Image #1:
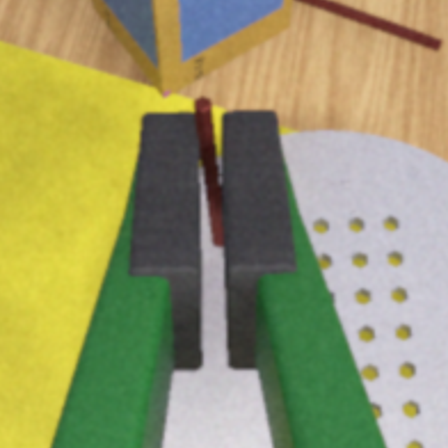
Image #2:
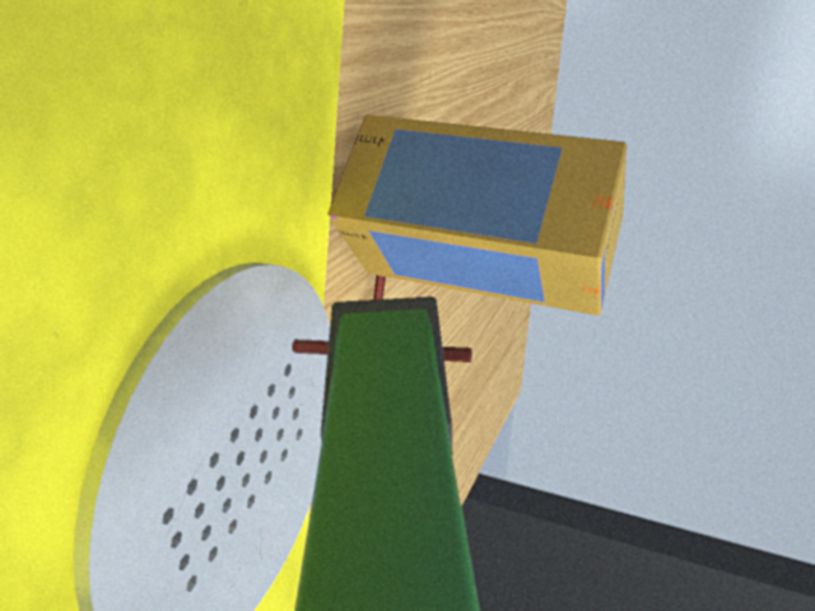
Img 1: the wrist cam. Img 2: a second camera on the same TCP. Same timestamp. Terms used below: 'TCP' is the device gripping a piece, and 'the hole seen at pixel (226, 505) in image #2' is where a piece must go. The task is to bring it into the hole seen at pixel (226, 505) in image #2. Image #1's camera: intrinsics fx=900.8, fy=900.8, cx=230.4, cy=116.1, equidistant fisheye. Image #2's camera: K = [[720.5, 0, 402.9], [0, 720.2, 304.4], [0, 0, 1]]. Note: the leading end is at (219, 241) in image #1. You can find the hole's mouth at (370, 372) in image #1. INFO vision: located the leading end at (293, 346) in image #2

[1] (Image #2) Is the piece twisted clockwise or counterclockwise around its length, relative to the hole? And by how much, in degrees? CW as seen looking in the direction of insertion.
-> Can't tell exactly from this view: probably between 14 degrees clockwise and 18 degrees counterclockwise. I'd look again from closer, or from another side.
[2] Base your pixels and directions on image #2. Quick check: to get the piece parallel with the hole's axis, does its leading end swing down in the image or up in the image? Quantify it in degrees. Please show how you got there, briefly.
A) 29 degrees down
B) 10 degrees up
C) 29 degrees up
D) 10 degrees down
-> Leading end at (293, 346)
30 mm back along its center line: (436, 353)
If it were straight, that would be at (429, 377)
The difference has a component of 26.4 px up in the image
At about 5.09 px/mm, that's 26.4 / 5.09 = 5.2 mm
Its rear end leans asin(5.2 / 30) = 10° that way, so its leading end points down in the image
Answer: B
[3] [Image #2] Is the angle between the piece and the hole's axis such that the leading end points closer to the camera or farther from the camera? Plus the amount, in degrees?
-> closer, 3 degrees
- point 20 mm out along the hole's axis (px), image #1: (389, 339)
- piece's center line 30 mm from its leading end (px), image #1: (206, 133)
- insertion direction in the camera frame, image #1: [-0.01, 0.52, 0.85]
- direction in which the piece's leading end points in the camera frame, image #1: [0.06, 0.66, 0.75]
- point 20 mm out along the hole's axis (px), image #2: (312, 533)
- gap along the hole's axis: 6.4 mm
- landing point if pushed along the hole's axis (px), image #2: (267, 339)
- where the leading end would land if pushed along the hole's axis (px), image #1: (219, 255)
